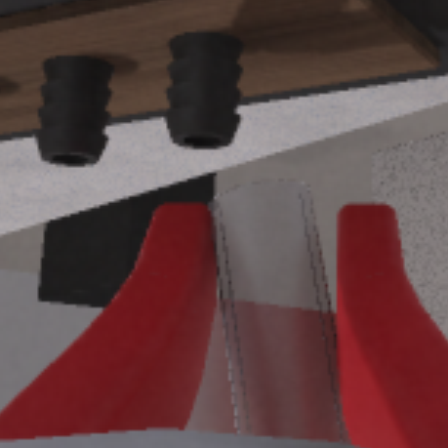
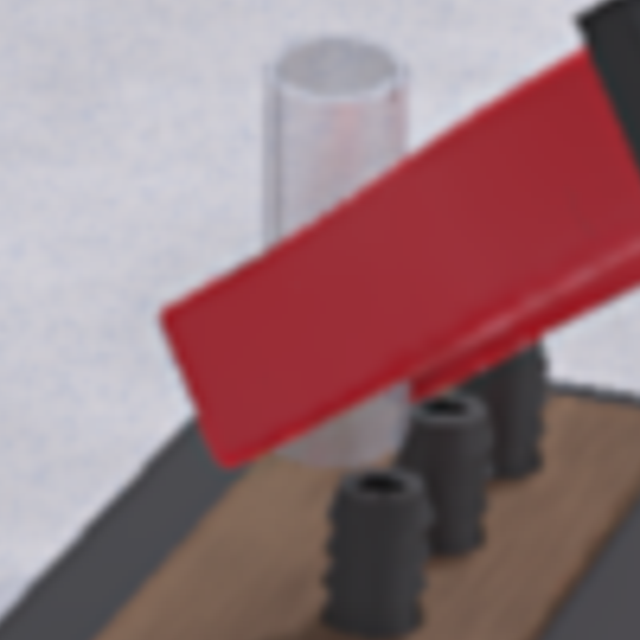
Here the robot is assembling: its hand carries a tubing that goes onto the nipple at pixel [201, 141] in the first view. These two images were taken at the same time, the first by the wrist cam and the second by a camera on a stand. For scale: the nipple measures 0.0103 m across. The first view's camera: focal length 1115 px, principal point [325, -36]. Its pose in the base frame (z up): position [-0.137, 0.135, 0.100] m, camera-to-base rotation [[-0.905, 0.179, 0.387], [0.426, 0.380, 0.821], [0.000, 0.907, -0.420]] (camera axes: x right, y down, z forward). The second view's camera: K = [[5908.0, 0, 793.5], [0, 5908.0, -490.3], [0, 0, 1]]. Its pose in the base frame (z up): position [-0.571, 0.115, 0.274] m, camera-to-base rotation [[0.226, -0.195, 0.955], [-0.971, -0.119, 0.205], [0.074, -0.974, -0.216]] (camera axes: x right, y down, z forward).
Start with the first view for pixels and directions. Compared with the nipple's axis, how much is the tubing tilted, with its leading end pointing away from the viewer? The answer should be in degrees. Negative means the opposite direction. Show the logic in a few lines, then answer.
If it were straight, the tubing would be seen about 77° from end-on
It's seen about 71° from end-on
Its tail end leans 77 - 71 = 6° toward the viewer, so its leading end points away from the viewer
Answer: 6

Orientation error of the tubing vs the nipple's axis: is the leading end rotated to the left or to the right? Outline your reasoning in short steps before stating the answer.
Leading end at [259, 197]
20 mm back along its center line: [283, 356]
If it were straight, that would be at [255, 361]
The difference has a component of 27.2 px to the right
At about 8.28 px/mm, that's 27.2 / 8.28 = 3.3 mm
Its tail end leans asin(3.3 / 20) = 9° that way, so its leading end points to the left
Answer: left

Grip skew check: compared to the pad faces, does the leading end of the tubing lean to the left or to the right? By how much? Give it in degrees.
10 degrees left

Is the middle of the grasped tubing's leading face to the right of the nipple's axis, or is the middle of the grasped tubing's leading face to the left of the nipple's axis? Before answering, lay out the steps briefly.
Leading end at [259, 197], nipple at [201, 141]
Gap along the axis ≈ 7.7 mm
Pushed straight on, it lands at [261, 139]
Its miss has a component of 59.3 px to the right
Scale that way ≈ 7.59 px/mm
Offset = 59.3 / 7.59 = 7.8 mm
Answer: right

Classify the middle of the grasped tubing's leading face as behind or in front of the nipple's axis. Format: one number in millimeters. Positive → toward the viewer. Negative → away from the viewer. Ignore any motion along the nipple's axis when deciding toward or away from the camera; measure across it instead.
1.4

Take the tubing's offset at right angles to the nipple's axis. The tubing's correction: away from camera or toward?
Away from the camera.
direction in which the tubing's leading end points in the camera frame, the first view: [-0.17, -0.85, 0.49]
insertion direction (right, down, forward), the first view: [0.00, -0.91, 0.42]
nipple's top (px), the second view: [380, 484]
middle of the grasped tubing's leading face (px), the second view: [334, 430]
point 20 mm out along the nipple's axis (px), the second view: [393, 285]
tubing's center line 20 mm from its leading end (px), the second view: [335, 246]
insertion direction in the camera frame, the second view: [-0.07, 0.97, 0.22]
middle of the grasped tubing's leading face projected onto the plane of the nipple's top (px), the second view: [329, 507]
